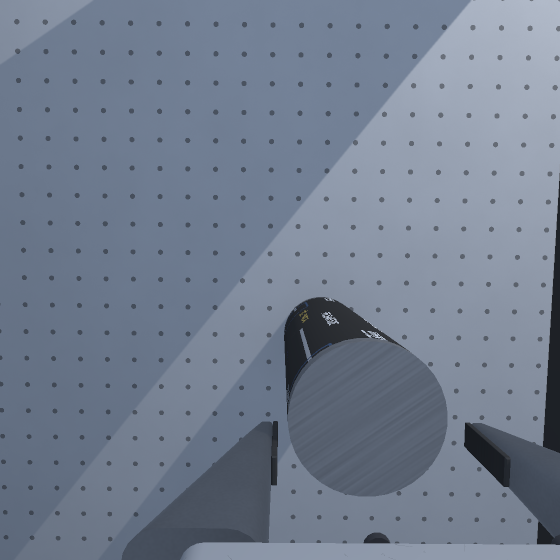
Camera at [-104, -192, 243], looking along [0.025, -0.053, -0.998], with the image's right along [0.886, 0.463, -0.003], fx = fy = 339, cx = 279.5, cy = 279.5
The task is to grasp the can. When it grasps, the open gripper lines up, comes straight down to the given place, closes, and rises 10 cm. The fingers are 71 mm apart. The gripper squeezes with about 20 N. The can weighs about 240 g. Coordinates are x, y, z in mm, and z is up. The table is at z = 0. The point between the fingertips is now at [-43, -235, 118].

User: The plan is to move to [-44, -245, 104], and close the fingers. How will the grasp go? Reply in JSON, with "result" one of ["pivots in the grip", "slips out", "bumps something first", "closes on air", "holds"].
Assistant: {"result": "slips out"}

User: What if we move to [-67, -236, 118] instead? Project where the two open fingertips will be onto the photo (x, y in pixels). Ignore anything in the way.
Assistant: [219, 407] and [406, 408]
